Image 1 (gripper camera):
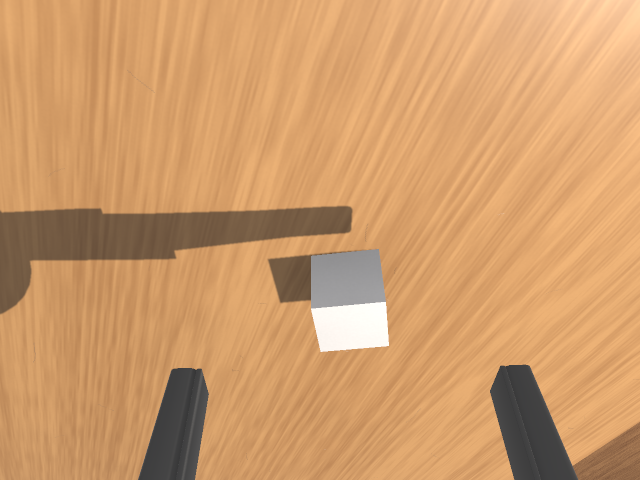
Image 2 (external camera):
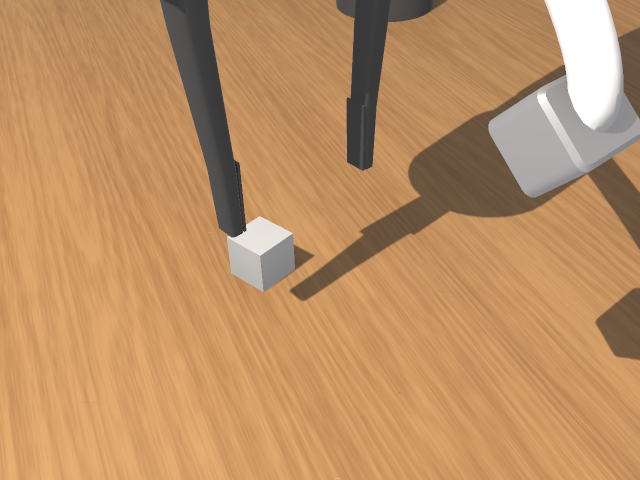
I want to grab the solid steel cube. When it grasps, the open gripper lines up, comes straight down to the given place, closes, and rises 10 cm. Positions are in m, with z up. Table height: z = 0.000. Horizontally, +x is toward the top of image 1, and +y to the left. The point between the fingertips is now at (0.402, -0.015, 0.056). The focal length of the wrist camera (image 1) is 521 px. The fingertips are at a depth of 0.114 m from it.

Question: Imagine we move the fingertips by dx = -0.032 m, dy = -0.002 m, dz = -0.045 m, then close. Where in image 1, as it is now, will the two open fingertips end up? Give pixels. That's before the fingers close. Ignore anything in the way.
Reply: (247, 312) and (442, 310)

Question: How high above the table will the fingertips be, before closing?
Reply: 0.011 m

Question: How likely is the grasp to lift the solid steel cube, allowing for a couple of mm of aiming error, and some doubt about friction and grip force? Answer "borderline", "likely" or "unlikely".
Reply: likely
